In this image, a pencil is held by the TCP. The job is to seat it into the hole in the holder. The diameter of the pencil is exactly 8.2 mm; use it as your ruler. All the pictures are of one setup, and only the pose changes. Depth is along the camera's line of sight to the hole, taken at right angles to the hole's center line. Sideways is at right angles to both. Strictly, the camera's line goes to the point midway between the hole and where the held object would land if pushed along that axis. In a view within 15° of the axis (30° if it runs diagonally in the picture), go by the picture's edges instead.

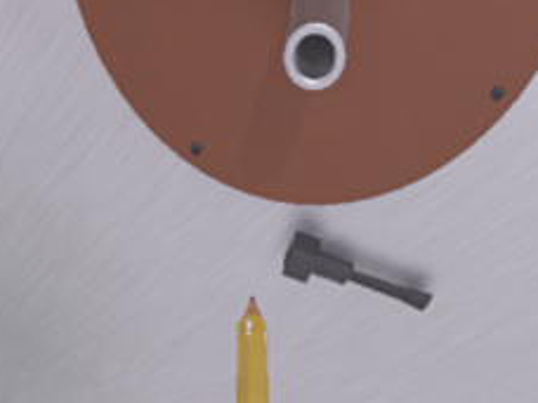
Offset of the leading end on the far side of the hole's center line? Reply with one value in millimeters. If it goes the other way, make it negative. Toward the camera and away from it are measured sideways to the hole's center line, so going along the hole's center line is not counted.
+28

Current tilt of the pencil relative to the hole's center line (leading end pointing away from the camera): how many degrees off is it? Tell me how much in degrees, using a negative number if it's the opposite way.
+3

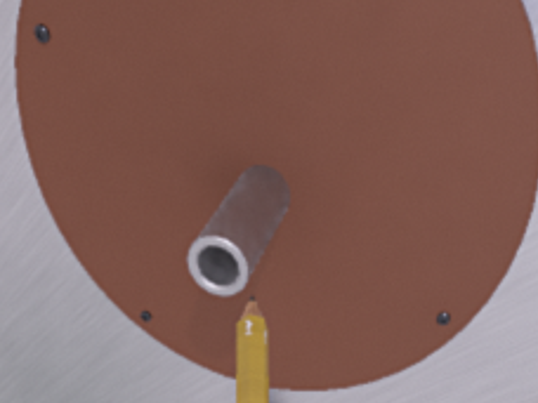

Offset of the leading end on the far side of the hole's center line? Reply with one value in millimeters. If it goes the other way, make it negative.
+1
